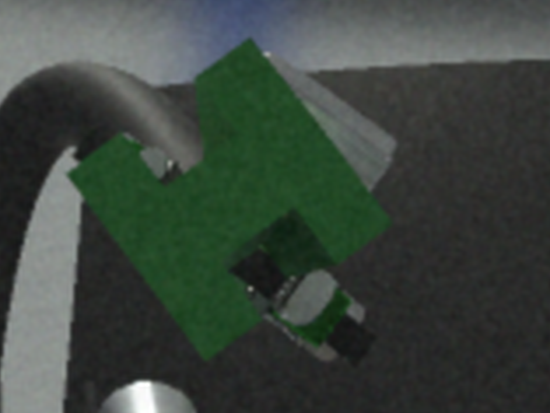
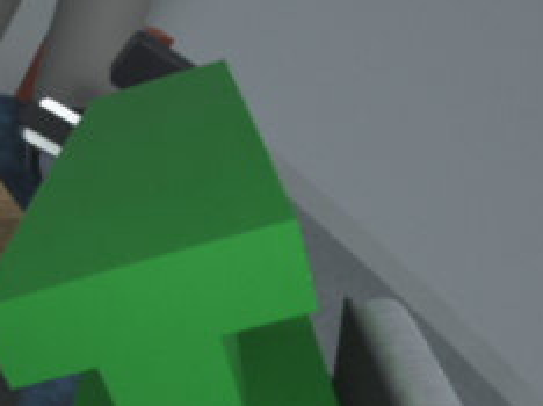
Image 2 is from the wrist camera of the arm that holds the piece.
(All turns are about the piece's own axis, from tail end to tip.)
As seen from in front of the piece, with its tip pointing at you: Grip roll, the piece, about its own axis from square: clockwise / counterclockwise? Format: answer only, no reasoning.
Clockwise
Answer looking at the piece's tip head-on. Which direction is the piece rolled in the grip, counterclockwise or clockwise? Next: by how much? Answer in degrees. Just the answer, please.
17° clockwise
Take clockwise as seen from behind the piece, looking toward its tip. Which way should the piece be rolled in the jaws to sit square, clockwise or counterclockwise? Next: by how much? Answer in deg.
17° clockwise
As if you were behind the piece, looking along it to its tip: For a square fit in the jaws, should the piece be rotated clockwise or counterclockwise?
Clockwise
